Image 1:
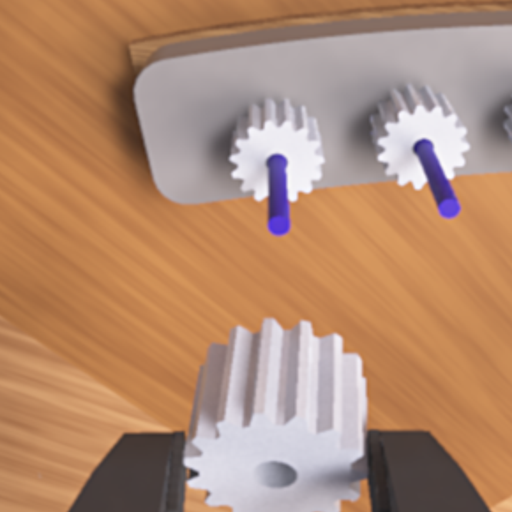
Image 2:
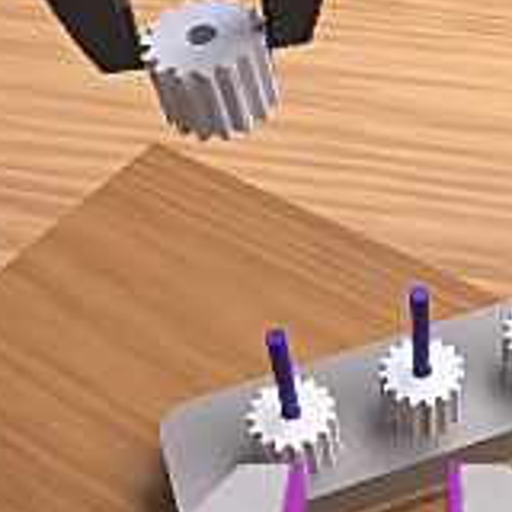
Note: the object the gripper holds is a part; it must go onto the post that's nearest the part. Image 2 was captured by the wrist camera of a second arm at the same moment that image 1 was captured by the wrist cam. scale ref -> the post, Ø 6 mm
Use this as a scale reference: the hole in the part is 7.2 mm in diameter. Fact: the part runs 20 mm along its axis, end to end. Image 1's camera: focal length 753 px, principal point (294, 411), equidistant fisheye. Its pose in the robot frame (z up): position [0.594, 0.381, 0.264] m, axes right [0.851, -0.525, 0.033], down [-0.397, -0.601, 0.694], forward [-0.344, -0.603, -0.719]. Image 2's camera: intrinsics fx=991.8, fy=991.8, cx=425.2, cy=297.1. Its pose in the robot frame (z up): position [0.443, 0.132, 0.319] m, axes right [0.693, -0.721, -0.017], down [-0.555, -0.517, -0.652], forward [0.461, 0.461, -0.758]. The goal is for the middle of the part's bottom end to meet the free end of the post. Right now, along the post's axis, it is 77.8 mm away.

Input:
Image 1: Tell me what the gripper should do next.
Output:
Tilt the part's back end 4 degrees right and 4 degrees to the near side, pivoting on its leading end. Move the part 13.8 mm to the far side. Then push it straight on.
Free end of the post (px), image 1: (279, 226)
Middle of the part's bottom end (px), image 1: (281, 380)
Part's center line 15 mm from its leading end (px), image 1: (276, 447)
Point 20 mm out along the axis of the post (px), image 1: (280, 266)
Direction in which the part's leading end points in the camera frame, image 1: [0.04, -0.75, 0.66]
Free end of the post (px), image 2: (275, 336)
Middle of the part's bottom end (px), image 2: (222, 99)
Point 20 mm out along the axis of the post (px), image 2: (265, 292)
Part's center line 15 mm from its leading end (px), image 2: (207, 52)
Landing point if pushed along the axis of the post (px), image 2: (266, 303)
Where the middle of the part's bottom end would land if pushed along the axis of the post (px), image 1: (276, 180)
